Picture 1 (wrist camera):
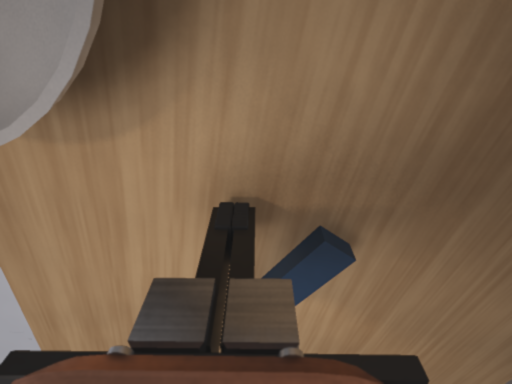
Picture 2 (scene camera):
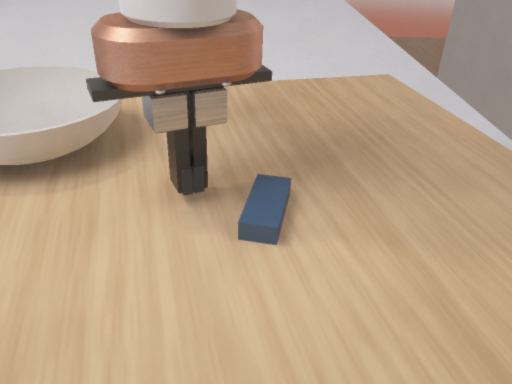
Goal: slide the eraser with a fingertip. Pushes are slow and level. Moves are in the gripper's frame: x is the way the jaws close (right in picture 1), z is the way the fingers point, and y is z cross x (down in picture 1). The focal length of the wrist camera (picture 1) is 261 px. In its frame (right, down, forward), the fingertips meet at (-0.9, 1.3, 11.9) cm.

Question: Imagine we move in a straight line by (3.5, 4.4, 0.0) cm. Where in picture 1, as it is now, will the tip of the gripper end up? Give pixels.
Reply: (301, 284)

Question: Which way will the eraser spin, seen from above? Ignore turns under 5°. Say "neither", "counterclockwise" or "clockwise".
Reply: counterclockwise

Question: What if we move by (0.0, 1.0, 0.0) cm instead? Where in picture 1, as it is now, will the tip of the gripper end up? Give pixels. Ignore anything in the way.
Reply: (236, 235)

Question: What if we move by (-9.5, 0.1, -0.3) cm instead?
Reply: (23, 224)

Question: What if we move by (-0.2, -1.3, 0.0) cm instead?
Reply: (229, 195)
